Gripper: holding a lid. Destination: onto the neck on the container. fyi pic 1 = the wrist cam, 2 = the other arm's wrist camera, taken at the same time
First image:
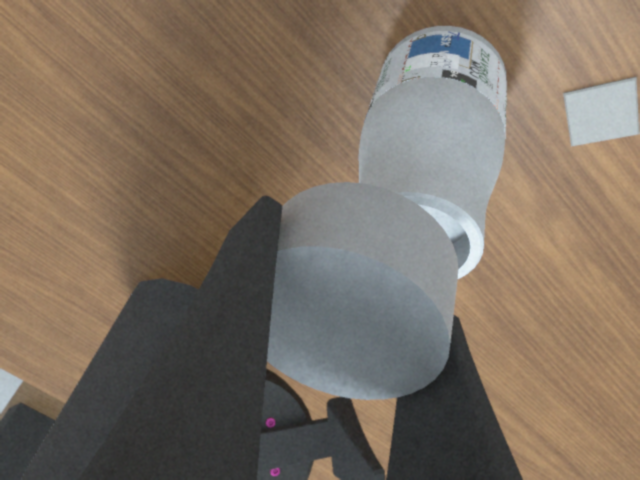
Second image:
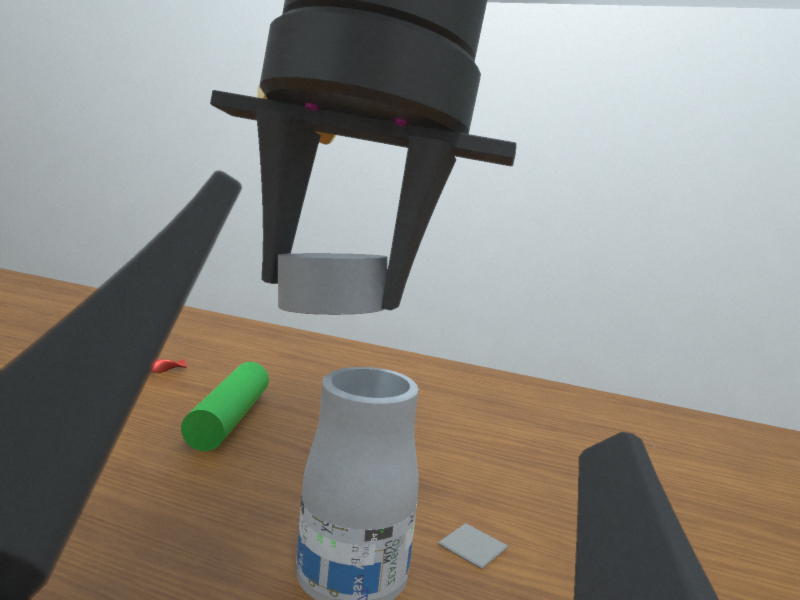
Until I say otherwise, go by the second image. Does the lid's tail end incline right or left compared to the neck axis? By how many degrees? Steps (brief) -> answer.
Leading end at [333, 307]
20 mm back along its center line: [333, 256]
If it were straight, that would be at [337, 257]
The difference has a component of 4.0 px left
At about 2.57 px/mm, that's 4.0 / 2.57 = 1.6 mm
Its tail end leans asin(1.6 / 20) = 5° that way, so its leading end points right
So: left, 5 degrees
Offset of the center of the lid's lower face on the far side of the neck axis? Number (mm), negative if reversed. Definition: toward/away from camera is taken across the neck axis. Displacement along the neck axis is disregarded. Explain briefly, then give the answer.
The second image: leading end at [333, 307], neck at [370, 382]
The first image: leading end at [359, 262], neck at [412, 244]
Let g be the gap along the axis, d the offset away from the second image's camera, and s the offset to the right in the second image
s ≈ -17.4 mm
In the second image it looks 28.1 mm out along the axis: 0.94 g + 0.35 d + 0.01 s = 28.1
In the first image it looks 6.0 mm out along the axis: 0.74 g - 0.62 d + 0.27 s = 6.0
Solving: g = 25.3 mm, d = 12.9 mm
So: 12.9
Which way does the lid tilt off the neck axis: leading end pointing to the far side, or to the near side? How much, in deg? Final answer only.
near side, 6 degrees
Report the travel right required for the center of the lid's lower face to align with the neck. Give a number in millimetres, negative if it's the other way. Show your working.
Leading end at [333, 307], neck at [370, 382]
Gap along the axis ≈ 25.4 mm
Pushed straight on, it lands at [328, 367]
Its miss has a component of 43.9 px left
Scale that way ≈ 2.53 px/mm
Offset = 43.9 / 2.53 = 17.4 mm
So: 17.4
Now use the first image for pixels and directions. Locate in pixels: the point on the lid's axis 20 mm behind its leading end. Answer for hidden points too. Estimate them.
[337, 329]
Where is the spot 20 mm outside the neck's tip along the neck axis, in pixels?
[402, 302]
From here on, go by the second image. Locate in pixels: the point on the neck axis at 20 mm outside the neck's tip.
[375, 333]
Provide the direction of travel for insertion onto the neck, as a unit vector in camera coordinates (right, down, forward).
[-0.10, 0.97, 0.22]
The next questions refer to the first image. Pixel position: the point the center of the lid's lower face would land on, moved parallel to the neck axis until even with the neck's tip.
[378, 187]
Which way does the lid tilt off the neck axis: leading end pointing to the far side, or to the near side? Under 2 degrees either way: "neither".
far side
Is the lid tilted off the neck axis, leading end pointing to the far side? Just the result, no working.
yes
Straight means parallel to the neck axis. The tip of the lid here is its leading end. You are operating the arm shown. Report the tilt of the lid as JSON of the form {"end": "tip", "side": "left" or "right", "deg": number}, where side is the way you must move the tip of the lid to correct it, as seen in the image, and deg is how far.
{"end": "tip", "side": "left", "deg": 2}
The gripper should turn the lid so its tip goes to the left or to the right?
So the tip goes to the left.
